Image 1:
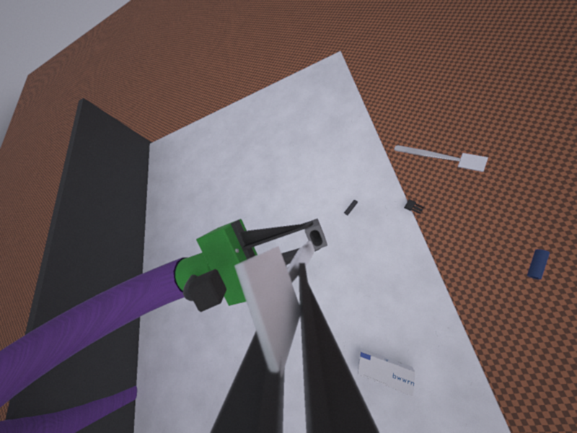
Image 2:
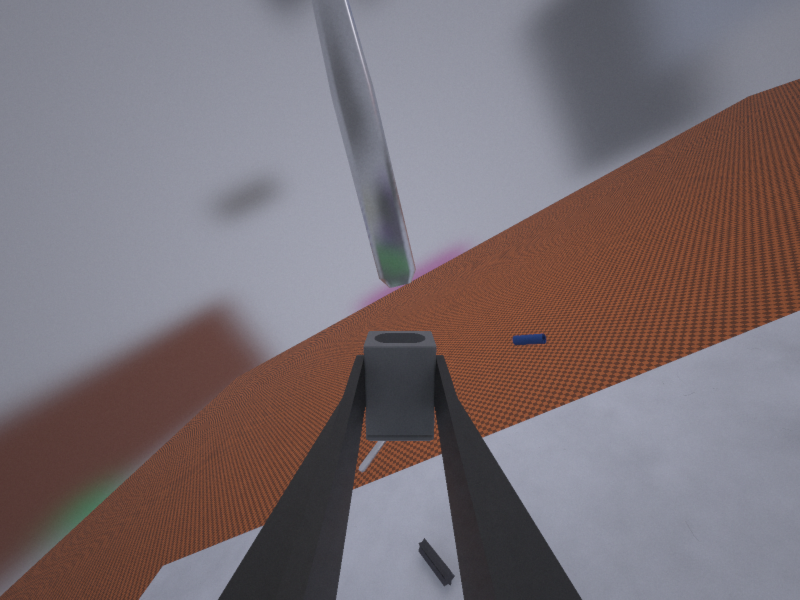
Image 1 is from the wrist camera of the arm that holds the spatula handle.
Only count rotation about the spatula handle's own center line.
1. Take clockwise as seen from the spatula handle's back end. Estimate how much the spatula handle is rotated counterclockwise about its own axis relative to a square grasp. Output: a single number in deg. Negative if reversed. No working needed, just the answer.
+19.8

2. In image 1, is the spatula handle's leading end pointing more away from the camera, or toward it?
Away
